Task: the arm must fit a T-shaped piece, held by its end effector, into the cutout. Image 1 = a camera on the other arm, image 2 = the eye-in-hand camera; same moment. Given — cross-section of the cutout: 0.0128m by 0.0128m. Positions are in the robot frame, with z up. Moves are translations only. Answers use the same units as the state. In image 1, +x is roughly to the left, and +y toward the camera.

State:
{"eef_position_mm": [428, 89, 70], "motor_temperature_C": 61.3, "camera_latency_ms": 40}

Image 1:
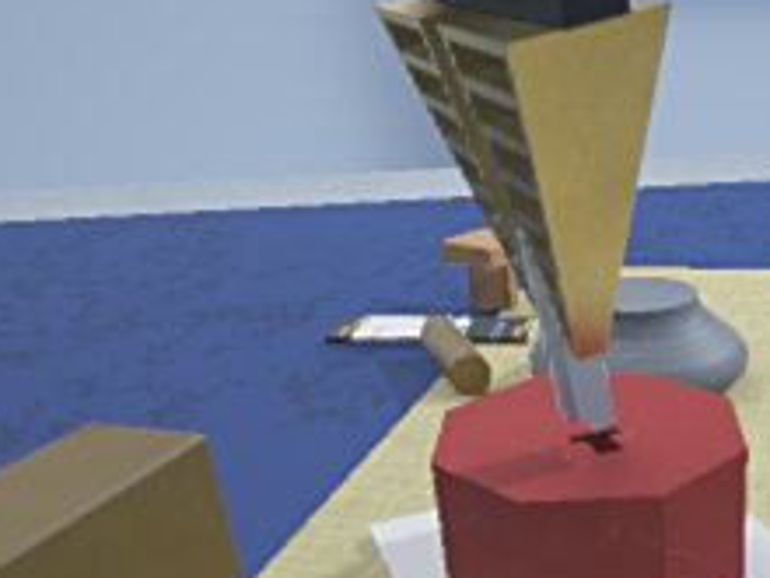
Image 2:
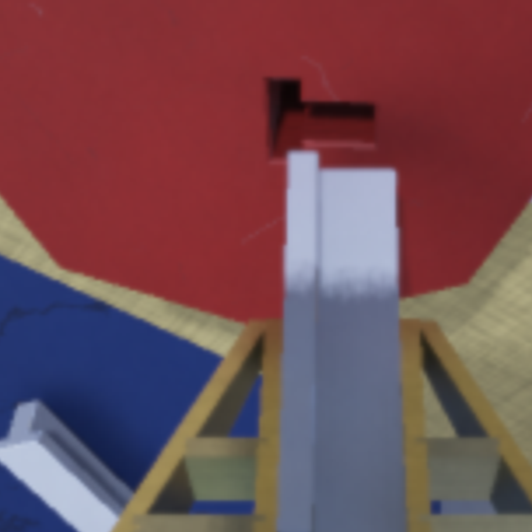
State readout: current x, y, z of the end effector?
[428, 89, 70]
